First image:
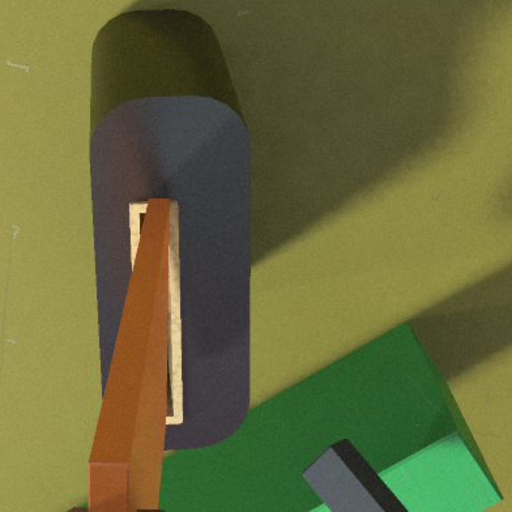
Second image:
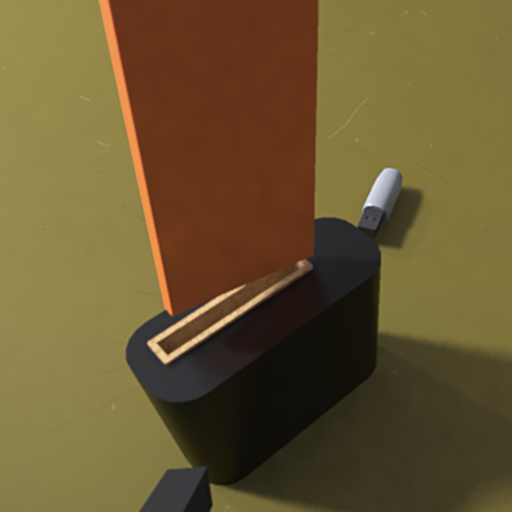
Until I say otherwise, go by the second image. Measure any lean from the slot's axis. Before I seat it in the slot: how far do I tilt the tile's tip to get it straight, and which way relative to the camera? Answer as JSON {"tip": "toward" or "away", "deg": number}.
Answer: {"tip": "away", "deg": 9}

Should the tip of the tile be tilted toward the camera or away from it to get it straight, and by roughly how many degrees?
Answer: Away from the camera, 9°

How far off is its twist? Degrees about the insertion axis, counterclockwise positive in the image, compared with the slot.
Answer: -2

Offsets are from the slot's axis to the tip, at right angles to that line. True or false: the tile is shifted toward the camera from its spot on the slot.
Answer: False

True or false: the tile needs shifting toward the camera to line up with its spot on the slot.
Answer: True

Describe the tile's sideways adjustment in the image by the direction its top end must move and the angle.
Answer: Left, 7°

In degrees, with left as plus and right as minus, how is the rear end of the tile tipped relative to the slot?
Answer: -7°

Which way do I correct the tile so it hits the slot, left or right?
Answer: left
